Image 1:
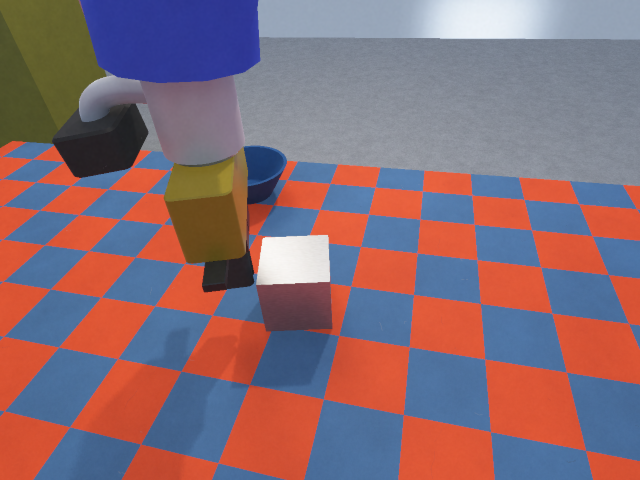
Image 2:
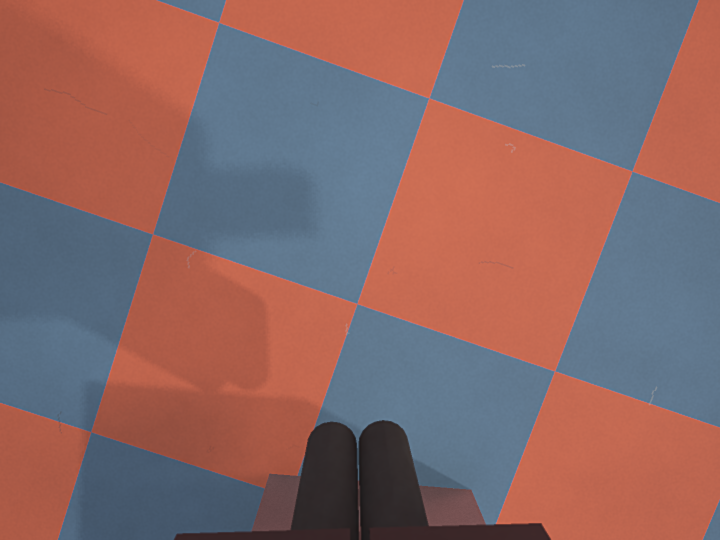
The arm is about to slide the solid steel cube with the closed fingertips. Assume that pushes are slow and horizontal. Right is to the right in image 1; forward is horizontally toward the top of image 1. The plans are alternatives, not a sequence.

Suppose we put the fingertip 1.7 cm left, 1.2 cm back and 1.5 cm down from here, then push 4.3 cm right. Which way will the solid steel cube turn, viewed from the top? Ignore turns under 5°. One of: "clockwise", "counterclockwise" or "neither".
counterclockwise

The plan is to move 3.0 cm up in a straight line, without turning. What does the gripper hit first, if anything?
Nothing

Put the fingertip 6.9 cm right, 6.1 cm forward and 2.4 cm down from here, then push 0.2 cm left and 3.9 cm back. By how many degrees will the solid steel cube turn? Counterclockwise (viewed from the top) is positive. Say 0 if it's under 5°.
-21

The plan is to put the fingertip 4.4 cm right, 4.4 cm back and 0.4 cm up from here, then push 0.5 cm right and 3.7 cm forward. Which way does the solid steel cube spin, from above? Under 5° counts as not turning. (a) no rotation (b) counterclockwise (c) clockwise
b

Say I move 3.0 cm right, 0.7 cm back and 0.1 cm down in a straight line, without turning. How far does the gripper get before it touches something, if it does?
About 0.6 cm

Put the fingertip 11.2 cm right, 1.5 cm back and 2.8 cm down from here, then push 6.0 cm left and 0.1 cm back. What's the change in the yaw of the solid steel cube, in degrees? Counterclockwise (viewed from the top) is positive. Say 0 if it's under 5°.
-14

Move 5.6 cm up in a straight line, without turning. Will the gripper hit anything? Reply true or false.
false

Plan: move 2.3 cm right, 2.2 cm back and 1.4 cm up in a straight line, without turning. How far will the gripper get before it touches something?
About 0.9 cm
